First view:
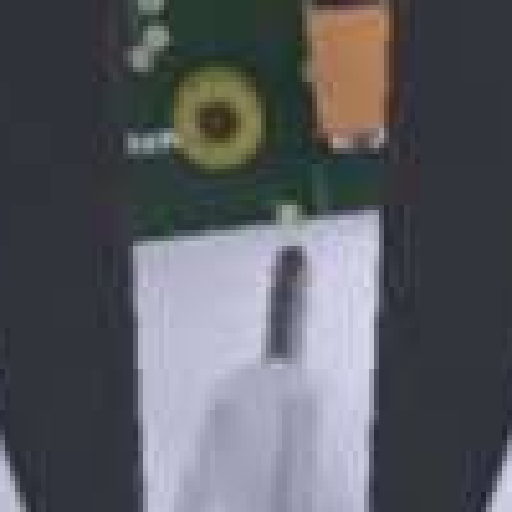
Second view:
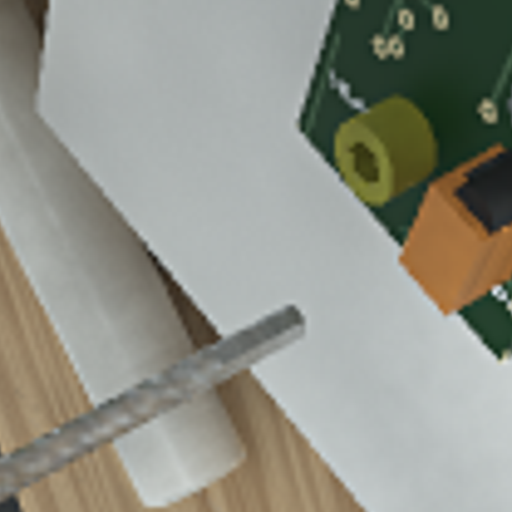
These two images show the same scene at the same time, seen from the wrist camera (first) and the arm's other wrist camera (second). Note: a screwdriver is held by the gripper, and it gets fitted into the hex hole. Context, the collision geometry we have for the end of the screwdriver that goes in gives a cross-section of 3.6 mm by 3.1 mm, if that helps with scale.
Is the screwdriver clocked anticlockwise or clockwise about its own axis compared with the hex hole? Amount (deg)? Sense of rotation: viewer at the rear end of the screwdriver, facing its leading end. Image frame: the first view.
Hard to tell from this view: probably between 20° clockwise and 11° anticlockwise. I'd look again from closer, or from another side.

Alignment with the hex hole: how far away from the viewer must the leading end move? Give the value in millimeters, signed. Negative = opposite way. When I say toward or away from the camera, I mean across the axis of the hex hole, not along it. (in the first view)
-10.2

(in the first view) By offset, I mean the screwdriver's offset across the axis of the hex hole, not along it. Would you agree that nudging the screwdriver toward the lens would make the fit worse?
No

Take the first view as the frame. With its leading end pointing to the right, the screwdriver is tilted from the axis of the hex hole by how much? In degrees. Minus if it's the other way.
2

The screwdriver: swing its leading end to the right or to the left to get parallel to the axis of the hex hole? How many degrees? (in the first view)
Left, 2°

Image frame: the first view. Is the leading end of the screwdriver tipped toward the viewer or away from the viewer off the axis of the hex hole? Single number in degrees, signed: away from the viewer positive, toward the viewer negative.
-1

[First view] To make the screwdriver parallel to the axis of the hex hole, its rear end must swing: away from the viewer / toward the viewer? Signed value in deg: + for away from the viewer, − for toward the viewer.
-1
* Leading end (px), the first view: (293, 260)
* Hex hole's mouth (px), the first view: (217, 123)
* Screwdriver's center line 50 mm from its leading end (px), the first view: (271, 487)
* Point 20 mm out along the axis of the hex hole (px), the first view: (213, 182)
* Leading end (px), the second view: (297, 319)
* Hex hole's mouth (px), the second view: (363, 163)
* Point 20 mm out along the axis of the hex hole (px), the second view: (193, 260)
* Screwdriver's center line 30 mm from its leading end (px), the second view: (38, 459)
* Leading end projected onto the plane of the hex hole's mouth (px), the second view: (369, 277)
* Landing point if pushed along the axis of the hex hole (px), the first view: (291, 231)
